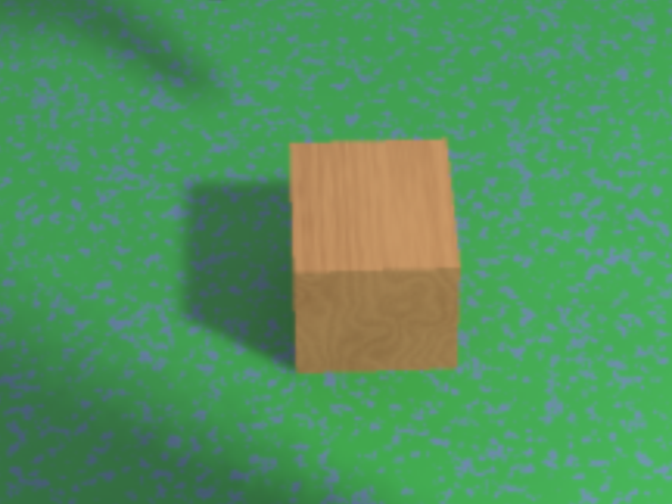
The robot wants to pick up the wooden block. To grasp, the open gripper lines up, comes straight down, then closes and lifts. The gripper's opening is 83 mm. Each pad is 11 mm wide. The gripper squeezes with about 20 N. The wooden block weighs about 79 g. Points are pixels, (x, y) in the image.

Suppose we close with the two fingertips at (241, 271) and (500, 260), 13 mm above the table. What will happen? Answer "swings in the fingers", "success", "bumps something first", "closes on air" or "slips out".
success
